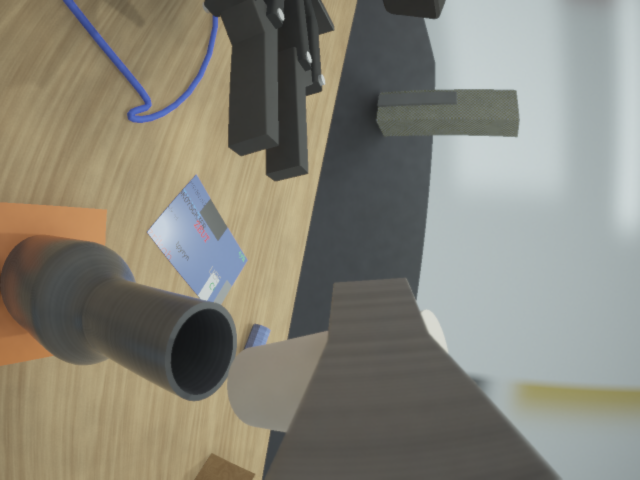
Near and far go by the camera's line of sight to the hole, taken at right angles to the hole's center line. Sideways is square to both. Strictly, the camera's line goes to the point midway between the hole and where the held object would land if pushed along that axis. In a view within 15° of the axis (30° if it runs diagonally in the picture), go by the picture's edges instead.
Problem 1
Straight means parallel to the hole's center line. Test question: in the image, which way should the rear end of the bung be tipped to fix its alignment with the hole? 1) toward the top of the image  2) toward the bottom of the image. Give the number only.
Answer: 2

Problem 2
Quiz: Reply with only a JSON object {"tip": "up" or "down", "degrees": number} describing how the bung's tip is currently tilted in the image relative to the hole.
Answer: {"tip": "down", "degrees": 14}

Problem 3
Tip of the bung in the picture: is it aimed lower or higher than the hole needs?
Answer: lower

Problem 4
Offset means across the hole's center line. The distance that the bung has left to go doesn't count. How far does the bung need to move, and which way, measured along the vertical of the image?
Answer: 3.4 mm toward the top

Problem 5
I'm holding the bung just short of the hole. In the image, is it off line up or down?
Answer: down

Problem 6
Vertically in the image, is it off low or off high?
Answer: Low

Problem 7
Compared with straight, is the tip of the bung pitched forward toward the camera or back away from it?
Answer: The tip is pitched back away from the camera.

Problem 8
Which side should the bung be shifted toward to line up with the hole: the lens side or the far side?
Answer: the lens side
